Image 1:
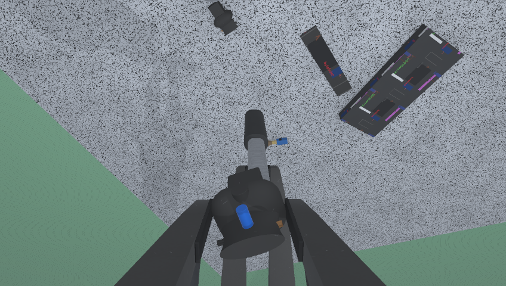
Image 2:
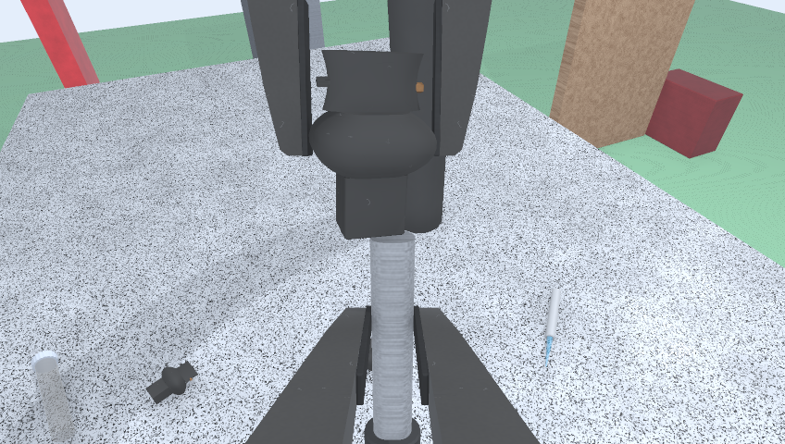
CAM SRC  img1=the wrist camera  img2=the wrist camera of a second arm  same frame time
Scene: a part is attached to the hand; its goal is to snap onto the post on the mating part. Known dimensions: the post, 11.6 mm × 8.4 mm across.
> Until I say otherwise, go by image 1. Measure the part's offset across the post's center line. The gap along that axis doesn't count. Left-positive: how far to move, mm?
-6.0 mm

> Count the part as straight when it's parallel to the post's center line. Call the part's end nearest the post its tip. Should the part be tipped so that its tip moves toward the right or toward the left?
Its tip should move toward the right.

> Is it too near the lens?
Yes

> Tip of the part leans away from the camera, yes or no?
No

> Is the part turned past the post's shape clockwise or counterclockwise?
counterclockwise

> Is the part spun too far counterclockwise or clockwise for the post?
Counterclockwise

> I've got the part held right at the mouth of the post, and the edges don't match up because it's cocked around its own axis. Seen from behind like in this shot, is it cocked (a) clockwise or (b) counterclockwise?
b

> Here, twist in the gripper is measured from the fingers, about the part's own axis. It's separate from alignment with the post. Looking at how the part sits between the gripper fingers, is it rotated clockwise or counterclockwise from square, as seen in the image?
Counterclockwise

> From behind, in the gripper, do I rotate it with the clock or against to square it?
with

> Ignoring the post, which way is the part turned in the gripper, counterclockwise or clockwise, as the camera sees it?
It's turned counterclockwise in the gripper.
